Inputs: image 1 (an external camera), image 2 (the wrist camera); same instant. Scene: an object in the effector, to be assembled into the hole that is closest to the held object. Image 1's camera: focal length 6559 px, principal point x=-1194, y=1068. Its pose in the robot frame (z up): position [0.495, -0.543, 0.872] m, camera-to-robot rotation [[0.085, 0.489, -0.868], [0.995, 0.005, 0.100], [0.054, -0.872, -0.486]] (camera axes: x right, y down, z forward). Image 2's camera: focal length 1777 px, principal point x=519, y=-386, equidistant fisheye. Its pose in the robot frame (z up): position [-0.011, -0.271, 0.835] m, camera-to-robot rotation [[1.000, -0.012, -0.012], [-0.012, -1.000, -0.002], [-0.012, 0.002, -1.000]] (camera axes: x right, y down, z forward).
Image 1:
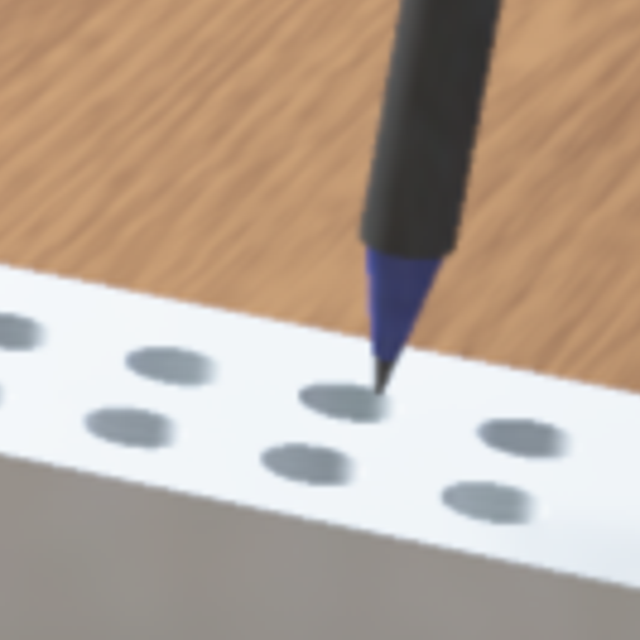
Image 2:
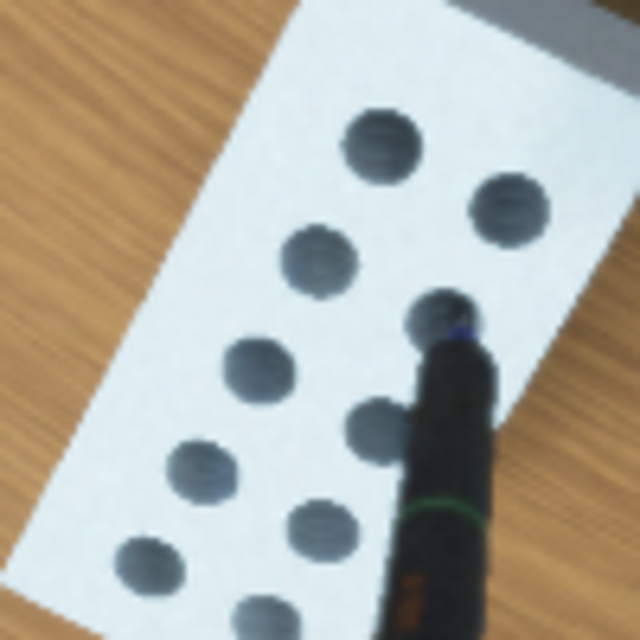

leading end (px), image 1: x=379, y=392
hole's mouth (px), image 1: x=312, y=464
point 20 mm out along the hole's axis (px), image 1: x=350, y=253
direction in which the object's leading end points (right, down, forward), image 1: [-0.05, 0.87, 0.49]
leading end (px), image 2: x=463, y=321
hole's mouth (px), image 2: x=444, y=324
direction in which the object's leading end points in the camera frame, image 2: [0.01, 0.00, 1.00]
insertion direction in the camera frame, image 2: [0.01, 0.00, 1.00]
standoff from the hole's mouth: 8 mm
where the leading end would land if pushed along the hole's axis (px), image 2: x=466, y=294
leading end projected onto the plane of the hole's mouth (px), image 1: x=363, y=477

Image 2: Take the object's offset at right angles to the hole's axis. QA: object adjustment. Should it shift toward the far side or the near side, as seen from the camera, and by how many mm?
Far side, 4 mm

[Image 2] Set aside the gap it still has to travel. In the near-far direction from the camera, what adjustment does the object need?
Move it farther from the camera.

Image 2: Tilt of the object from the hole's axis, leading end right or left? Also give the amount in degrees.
0°

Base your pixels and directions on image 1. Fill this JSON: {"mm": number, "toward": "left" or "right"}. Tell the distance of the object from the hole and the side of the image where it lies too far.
{"mm": 5, "toward": "right"}

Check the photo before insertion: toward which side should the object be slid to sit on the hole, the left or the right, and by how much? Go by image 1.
The left, 5 mm
